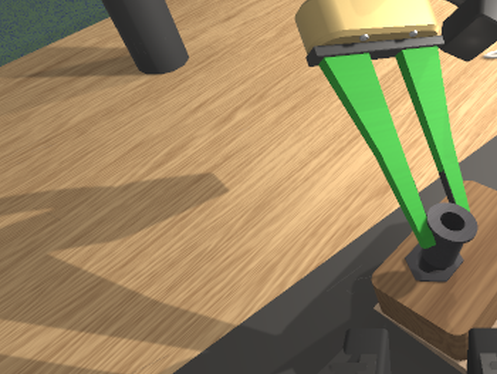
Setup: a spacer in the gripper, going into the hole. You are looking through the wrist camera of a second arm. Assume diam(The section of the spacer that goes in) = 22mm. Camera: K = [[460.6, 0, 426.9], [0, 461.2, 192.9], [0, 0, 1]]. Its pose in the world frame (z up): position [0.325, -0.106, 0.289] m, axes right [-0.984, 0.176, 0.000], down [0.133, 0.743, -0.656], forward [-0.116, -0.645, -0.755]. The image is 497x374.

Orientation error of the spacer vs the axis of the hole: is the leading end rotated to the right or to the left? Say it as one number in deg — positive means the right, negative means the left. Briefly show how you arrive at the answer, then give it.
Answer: Leading end at (438, 253)
20 mm back along its center line: (448, 231)
If it were straight, that would be at (435, 231)
The difference has a component of 12.6 px to the right
At about 1.75 px/mm, that's 12.6 / 1.75 = 7.2 mm
Its back end leans asin(7.2 / 20) = 21° that way, so its leading end points to the left
So: -21
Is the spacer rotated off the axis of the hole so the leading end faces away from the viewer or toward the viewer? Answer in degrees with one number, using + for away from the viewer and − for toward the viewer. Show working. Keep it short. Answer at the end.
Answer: Leading end at (438, 253)
20 mm back along its center line: (448, 231)
If it were straight, that would be at (435, 231)
The difference has a component of 0.0 px toward the viewer
At about 1.33 px/mm, that's 0.0 / 1.33 = 0.0 mm
Its back end leans asin(0.0 / 20) = 0° that way
So: 0
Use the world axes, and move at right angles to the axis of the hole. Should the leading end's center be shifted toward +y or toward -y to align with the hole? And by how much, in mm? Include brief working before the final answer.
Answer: Move to the right ≈ -3.5 mm, along [-0.99, 0.06, 0.10]
Move away from the viewer ≈ 7.0 mm, along [-0.07, -0.99, -0.09]
y: -3.5 × 0.06 + 7.0 × -0.99 = -7.1 mm
So: -y, 7.1 mm
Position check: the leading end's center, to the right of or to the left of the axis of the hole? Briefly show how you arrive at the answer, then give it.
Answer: Leading end at (438, 253), hole at (434, 258)
Gap along the axis ≈ 13.6 mm
Pushed straight in, it lands at (440, 267)
Its miss has a component of 5.6 px to the right
Scale that way ≈ 1.6 px/mm
Offset = 5.6 / 1.6 = 3.5 mm
So: right
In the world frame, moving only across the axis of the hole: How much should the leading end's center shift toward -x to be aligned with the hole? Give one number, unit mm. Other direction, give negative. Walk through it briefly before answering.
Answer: Move to the right ≈ -3.5 mm, along [-0.99, 0.06, 0.10]
Move away from the viewer ≈ 7.0 mm, along [-0.07, -0.99, -0.09]
x: -3.5 × -0.99 + 7.0 × -0.07 = 3.0 mm
So: -3.0
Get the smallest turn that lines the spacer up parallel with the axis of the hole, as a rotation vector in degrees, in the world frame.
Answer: [2, 21, 2]
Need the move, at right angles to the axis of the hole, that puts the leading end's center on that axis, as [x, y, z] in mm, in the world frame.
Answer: [3.0, -7.2, -1.0]
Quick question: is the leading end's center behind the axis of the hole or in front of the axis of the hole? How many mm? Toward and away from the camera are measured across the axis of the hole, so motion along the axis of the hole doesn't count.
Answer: in front, 7.0 mm
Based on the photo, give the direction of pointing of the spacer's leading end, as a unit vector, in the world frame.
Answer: [0.27, 0.07, -0.96]
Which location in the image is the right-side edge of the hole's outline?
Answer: (451, 256)
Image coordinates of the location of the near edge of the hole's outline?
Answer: (436, 273)
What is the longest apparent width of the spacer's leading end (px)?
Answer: 37 px
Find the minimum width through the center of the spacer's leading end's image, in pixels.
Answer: 27 px
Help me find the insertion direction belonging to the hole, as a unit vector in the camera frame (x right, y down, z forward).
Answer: [0.11, 0.71, 0.70]
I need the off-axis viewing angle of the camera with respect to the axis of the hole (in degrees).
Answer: 38°
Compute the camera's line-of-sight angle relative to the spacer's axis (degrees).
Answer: 43°
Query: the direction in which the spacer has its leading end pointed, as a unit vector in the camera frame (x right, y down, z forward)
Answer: [-0.26, 0.72, 0.65]
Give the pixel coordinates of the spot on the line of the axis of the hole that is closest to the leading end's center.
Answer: (431, 245)
